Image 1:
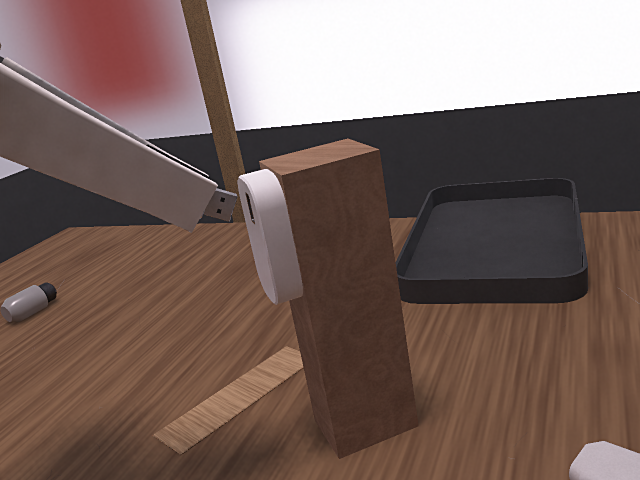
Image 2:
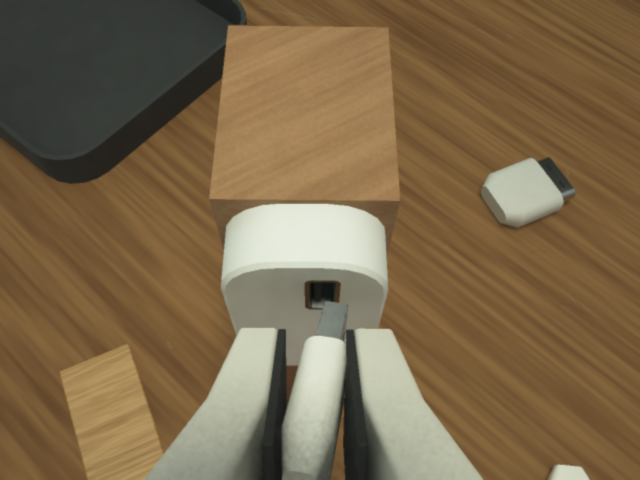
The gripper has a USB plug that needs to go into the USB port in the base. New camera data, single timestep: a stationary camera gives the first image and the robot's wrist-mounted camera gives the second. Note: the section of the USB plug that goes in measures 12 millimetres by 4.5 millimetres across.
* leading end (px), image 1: [233, 207]
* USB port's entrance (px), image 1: [250, 208]
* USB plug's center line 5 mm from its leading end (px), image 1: [222, 204]
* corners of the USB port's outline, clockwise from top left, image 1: [245, 193], [248, 196], [254, 222], [251, 220]
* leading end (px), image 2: [334, 326]
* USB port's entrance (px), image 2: [322, 295]
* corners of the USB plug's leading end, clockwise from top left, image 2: [324, 300], [348, 303], [344, 352], [321, 348]
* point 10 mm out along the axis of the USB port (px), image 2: [322, 343]
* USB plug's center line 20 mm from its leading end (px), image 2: [317, 405]
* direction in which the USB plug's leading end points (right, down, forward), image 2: [0.15, -0.52, 0.84]
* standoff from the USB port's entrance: 7.7 mm
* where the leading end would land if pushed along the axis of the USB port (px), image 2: [334, 289]
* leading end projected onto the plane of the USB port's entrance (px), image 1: [250, 203]

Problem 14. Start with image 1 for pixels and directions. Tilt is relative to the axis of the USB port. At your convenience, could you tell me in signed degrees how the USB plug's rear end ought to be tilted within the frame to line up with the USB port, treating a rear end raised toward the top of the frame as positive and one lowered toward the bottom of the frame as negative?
-31°

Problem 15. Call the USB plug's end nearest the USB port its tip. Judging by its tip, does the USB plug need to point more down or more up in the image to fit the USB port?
up

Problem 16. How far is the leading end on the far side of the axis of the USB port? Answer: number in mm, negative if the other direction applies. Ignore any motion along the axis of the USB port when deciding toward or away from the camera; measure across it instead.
-3.1

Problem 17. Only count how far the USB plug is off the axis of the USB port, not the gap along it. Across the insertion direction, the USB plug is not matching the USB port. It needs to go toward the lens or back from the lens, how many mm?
Back from the lens, 3.1 mm.

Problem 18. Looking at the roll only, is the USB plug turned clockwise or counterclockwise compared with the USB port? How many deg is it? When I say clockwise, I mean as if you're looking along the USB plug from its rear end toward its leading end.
0 degrees

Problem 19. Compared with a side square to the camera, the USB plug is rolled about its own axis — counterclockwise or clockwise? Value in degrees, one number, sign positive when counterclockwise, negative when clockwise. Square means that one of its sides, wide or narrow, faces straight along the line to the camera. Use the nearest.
-12

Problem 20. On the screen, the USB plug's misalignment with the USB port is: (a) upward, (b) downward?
(a) upward

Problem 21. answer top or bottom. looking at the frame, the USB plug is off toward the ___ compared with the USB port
top
